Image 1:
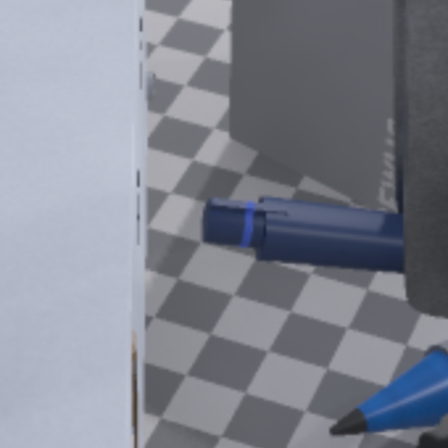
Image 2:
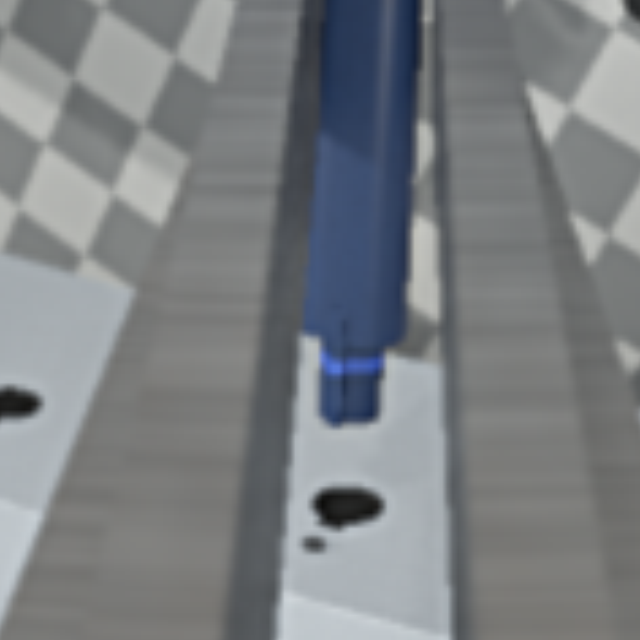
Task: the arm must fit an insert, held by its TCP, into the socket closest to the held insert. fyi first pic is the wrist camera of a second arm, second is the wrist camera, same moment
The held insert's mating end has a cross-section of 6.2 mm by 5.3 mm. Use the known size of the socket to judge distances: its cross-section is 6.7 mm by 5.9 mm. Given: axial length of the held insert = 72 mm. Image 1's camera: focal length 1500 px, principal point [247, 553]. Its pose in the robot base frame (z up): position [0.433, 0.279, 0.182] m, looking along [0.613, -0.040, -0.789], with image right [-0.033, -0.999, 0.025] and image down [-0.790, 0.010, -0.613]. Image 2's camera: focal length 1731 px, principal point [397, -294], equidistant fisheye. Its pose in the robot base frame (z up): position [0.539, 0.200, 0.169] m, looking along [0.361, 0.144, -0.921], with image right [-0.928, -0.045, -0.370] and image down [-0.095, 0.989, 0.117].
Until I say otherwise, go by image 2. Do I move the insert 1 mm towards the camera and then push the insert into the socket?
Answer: No. Tilt the insert's back end 10.9 degrees towards the camera, pivoting on its tip. Then make that move, and push it straight in.
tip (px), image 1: [204, 222]
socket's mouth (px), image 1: [138, 221]
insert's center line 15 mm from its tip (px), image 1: [316, 234]
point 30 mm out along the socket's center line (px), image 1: [370, 220]
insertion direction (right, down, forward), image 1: [-1.00, 0.01, -0.04]
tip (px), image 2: [348, 415]
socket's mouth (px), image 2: [347, 504]
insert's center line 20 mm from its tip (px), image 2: [362, 182]
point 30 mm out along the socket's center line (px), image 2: [361, 184]
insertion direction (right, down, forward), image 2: [-0.04, 0.99, 0.14]
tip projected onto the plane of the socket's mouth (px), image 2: [345, 499]
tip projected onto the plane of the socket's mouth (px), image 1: [138, 222]
